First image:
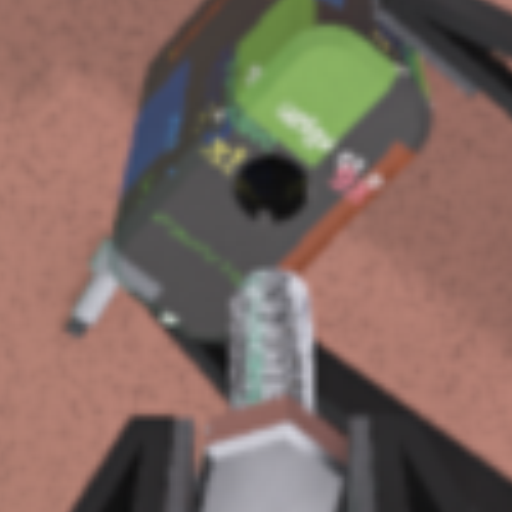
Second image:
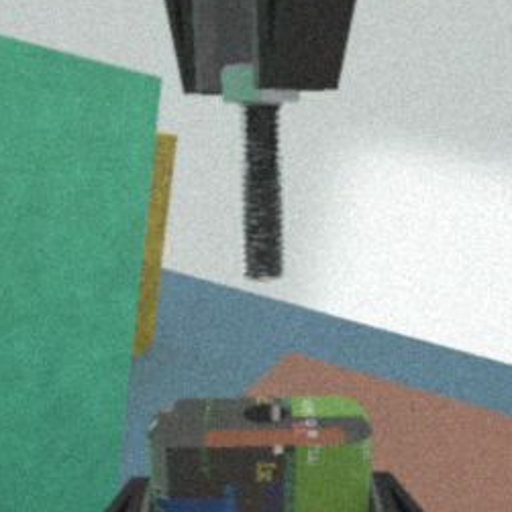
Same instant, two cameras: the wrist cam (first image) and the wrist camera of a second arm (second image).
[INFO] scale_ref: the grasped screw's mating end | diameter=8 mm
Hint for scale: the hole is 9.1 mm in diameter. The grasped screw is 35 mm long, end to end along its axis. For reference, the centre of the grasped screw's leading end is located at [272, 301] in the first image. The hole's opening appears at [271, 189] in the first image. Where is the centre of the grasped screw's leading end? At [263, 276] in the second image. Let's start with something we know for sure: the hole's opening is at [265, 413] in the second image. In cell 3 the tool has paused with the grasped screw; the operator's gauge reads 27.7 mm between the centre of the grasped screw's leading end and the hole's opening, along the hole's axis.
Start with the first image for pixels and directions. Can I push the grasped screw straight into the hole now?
Yes. It's lined up and straight, so slide it straight in.
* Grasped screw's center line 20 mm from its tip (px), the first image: [271, 404]
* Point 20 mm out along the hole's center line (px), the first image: [271, 266]
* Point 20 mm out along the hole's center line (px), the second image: [264, 317]
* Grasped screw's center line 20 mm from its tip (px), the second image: [261, 162]
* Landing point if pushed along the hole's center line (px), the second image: [265, 413]
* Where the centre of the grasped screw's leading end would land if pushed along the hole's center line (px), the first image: [272, 190]
